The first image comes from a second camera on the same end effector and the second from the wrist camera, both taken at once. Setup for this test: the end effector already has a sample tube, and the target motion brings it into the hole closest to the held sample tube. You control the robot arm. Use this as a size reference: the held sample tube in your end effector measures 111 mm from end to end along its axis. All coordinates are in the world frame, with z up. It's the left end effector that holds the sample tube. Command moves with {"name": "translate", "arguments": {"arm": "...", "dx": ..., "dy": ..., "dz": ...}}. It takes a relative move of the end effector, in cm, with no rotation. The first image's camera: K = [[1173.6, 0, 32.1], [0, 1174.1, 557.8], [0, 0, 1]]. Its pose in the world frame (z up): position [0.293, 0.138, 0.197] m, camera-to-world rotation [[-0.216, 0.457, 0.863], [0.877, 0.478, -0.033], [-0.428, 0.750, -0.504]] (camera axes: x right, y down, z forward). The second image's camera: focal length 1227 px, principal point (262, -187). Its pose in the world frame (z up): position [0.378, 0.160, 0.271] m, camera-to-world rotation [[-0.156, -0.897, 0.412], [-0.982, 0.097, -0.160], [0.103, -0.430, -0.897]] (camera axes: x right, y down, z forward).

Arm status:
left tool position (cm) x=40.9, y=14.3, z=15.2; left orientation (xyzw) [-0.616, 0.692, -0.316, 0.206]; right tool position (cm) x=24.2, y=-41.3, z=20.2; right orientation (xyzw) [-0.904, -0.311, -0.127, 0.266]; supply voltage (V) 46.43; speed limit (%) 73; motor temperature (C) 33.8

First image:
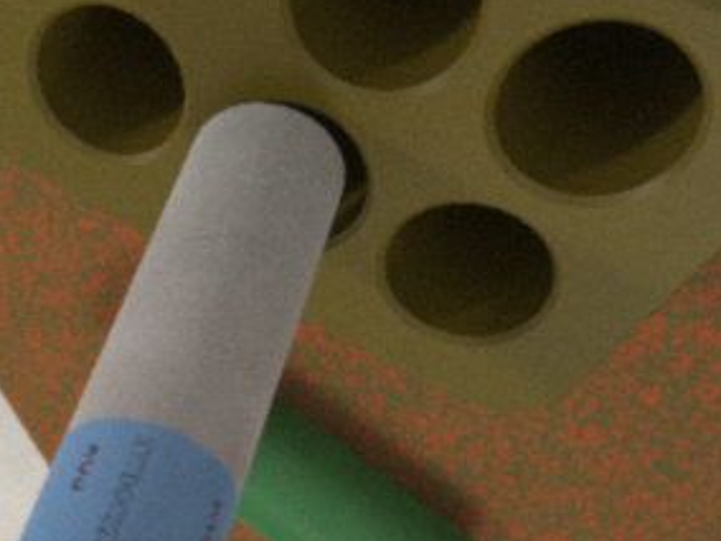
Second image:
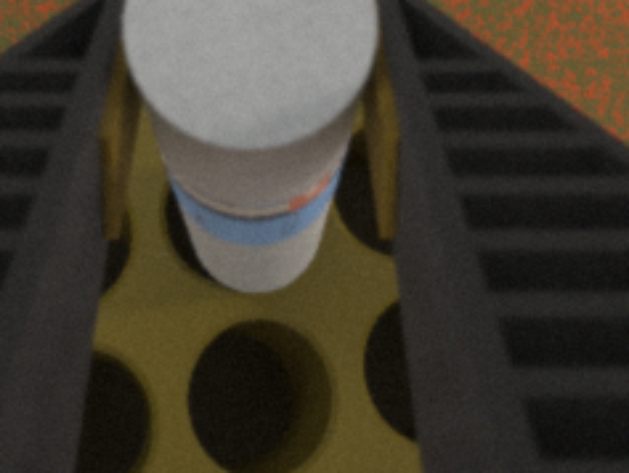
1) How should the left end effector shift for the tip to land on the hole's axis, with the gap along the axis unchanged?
{"name": "translate", "arguments": {"arm": "left", "dx": 0.3, "dy": 0.3, "dz": 0.0}}
